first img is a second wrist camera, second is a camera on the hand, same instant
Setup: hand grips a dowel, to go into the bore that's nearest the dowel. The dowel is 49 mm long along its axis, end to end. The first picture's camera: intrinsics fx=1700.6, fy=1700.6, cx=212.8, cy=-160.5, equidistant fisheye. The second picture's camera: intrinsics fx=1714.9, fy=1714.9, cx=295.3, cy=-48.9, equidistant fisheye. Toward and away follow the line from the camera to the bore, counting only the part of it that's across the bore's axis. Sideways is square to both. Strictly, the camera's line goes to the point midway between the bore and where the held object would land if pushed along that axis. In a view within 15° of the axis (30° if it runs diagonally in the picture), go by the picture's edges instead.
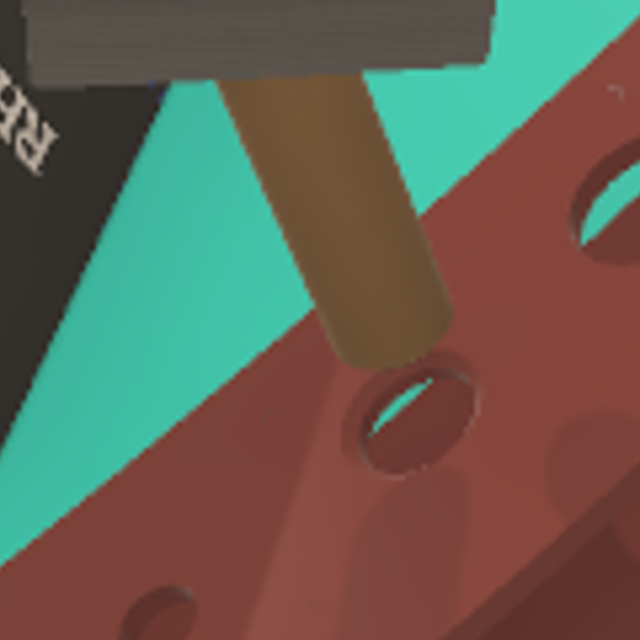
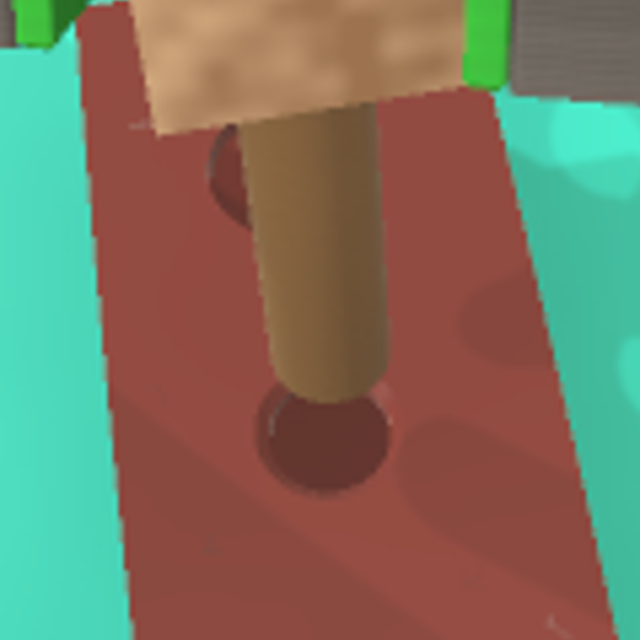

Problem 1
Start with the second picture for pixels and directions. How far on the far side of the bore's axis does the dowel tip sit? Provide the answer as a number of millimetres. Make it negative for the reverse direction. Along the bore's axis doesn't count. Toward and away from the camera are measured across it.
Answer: 2.4
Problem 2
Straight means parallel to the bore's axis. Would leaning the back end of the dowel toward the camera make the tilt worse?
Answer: No
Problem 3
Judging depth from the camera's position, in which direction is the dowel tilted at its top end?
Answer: Away from the camera's position
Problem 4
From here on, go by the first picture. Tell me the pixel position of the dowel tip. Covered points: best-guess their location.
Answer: (395, 334)
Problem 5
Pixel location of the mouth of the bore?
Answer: (409, 412)
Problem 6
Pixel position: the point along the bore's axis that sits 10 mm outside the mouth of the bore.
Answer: (336, 322)
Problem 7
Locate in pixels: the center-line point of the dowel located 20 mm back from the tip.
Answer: (291, 83)
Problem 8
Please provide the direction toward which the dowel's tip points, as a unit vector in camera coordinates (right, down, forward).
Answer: [0.35, 0.86, 0.37]
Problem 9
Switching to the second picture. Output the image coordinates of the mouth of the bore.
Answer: (329, 429)
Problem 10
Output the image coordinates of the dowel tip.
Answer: (331, 360)
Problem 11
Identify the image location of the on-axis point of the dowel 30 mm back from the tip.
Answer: (299, 42)
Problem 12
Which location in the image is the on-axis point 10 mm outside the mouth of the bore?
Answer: (322, 375)
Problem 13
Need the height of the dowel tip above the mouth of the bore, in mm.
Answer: 6.7 mm
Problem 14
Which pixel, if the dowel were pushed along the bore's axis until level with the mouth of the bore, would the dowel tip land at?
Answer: (335, 396)
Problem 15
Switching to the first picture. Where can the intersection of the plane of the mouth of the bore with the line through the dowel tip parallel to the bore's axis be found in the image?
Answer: (443, 394)
